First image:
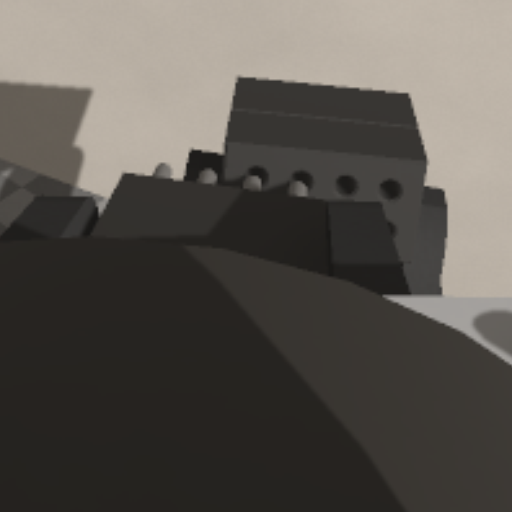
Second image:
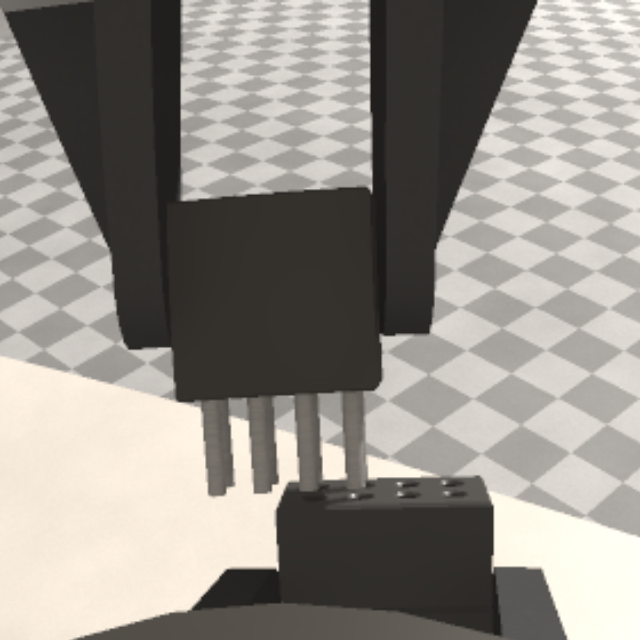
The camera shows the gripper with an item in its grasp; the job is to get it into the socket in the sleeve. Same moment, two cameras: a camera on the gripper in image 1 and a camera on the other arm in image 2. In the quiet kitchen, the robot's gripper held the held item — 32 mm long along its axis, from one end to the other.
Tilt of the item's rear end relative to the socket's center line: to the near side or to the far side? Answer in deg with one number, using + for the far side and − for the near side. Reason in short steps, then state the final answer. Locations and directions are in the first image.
Leading end at (227, 201)
10 mm back along its center line: (220, 233)
If it were straight, that would be at (221, 238)
The difference has a component of 5.0 px to the near side
At about 8.64 px/mm, that's 5.0 / 8.64 = 0.6 mm
Its rear end leans asin(0.6 / 10) = 3° that way, so its leading end points to the far side
=> -3

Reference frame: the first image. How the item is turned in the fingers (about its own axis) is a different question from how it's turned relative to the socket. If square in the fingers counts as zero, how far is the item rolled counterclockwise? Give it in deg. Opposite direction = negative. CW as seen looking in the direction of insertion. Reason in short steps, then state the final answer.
Across its leading end, its midline runs from (154, 191) to (301, 211)
Square in the fingers, that would run from (154, 200) to (301, 203)
So it's rolled about 7° clockwise
=> -7

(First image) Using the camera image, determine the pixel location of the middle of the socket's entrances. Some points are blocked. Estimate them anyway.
(320, 205)

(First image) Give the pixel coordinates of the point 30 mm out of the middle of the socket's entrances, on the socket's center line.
(324, 334)

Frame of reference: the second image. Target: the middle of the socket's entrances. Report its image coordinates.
(384, 490)

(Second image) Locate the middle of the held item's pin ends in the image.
(289, 486)

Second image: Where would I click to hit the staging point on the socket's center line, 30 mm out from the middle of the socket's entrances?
(378, 217)

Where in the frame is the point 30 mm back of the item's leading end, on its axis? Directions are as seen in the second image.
(273, 214)

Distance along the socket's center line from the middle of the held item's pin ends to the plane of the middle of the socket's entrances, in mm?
0.8 mm

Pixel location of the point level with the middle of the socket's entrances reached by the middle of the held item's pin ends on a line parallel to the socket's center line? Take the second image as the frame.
(289, 494)

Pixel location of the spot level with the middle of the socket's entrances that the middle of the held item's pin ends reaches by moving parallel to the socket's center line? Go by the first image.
(228, 198)

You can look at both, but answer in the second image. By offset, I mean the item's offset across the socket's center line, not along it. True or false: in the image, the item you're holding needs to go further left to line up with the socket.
False

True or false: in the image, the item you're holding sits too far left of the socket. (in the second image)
True
